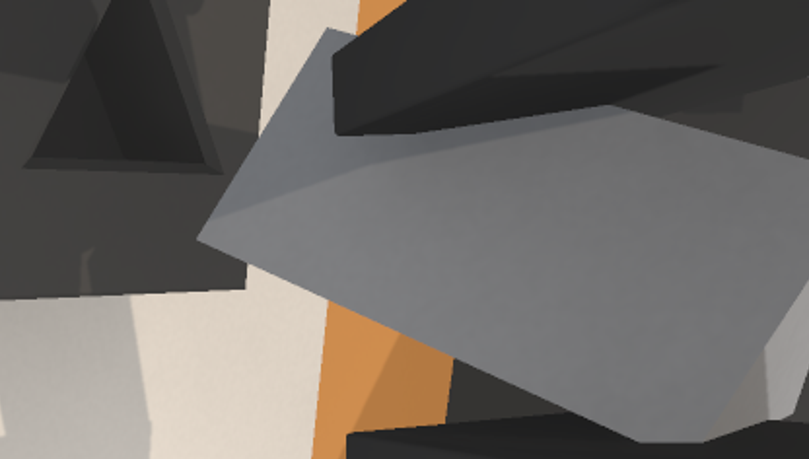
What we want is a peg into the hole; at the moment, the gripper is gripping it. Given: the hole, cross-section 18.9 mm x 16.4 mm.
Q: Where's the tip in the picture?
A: (288, 168)
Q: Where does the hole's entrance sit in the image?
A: (133, 94)
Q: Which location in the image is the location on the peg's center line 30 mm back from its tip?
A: (654, 307)
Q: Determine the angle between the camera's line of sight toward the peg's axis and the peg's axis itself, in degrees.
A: 55 deg
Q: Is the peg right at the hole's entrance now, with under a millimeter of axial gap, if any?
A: No
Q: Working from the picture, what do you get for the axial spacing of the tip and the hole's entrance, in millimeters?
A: 13.5 mm
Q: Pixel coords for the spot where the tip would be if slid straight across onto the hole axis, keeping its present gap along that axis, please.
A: (243, 92)
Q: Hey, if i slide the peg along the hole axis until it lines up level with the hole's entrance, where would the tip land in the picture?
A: (178, 161)
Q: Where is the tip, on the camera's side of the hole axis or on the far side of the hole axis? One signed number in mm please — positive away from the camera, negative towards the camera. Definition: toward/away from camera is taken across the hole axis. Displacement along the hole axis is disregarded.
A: 5.3
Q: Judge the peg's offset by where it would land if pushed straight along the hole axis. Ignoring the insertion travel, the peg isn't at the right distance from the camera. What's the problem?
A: It's too far from the camera.
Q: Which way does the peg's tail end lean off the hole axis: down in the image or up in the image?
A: Down
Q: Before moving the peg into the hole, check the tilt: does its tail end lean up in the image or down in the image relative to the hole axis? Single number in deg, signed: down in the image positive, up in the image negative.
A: 14
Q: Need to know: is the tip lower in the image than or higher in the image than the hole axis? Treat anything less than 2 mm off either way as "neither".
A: Lower
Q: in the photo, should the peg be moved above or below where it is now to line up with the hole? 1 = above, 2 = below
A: 1
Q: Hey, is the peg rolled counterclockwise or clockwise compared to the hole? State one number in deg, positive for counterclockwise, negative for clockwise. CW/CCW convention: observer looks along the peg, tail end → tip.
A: 1
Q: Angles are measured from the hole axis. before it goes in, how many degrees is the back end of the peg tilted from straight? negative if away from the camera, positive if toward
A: -8°
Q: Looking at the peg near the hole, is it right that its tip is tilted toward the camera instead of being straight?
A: Yes
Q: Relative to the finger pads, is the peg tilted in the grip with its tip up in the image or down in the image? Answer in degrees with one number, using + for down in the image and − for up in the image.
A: -24
